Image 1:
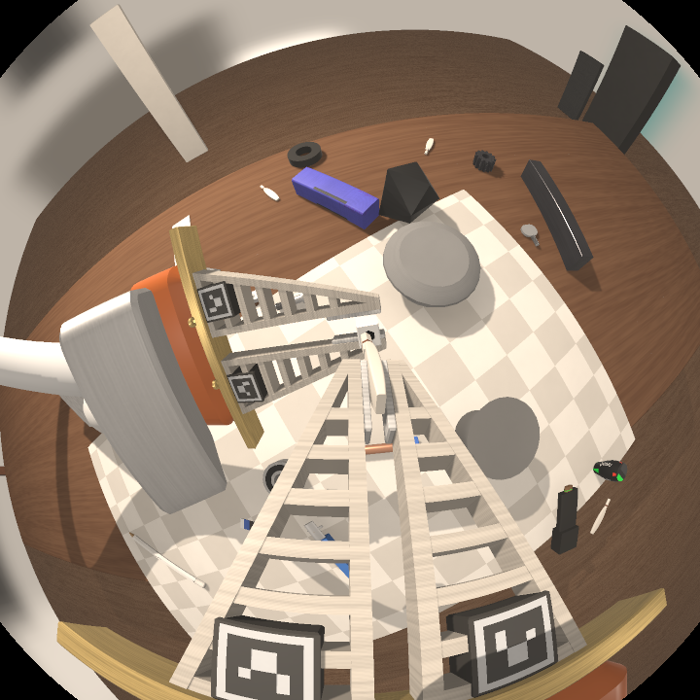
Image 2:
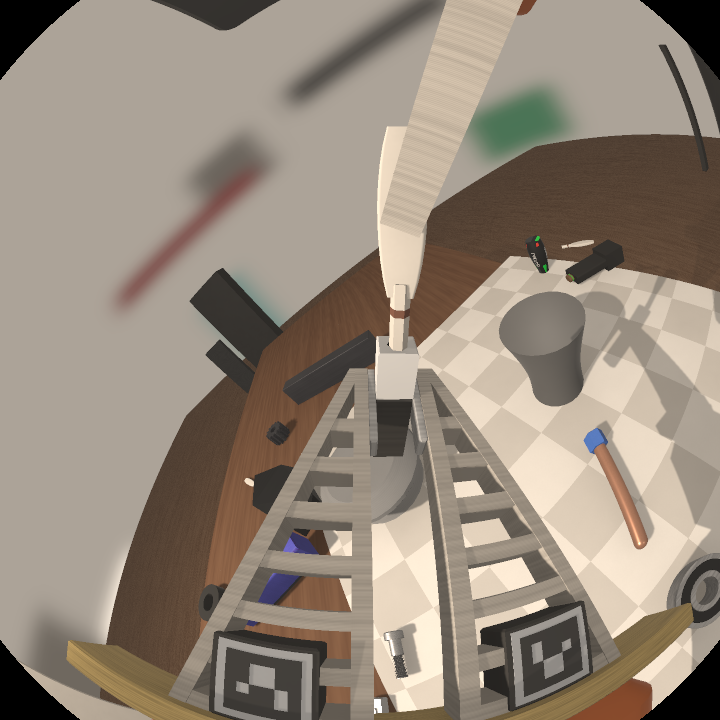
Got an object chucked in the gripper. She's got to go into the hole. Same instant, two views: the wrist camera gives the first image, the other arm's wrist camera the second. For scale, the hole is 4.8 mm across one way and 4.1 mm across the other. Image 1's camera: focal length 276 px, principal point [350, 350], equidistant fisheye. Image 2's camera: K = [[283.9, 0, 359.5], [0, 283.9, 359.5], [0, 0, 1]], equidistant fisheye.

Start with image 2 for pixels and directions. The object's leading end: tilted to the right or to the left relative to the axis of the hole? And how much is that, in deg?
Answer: Right, 2°
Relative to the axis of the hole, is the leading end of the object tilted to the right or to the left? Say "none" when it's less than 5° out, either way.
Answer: none
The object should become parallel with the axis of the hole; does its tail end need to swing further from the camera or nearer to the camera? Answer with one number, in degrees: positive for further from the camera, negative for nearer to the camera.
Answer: -2
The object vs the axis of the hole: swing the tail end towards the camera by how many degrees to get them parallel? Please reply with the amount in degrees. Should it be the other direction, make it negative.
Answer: +2
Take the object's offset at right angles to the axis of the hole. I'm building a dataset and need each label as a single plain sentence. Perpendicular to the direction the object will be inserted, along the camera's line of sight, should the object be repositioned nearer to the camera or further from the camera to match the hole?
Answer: It should be repositioned further from the camera.
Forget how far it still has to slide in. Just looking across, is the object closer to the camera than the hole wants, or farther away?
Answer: closer
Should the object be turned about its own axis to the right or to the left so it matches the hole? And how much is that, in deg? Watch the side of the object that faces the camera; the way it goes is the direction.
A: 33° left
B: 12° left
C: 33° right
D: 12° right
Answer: D
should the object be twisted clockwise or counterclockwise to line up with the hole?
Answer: counterclockwise
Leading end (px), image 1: [365, 337]
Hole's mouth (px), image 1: [369, 336]
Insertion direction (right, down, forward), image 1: [0.00, -0.40, 0.92]
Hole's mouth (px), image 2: [397, 344]
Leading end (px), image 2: [398, 347]
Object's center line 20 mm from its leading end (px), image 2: [401, 257]
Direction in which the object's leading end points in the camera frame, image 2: [0.02, 0.84, 0.54]
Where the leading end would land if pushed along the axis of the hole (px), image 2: [398, 347]
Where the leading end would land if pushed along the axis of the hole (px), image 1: [365, 337]
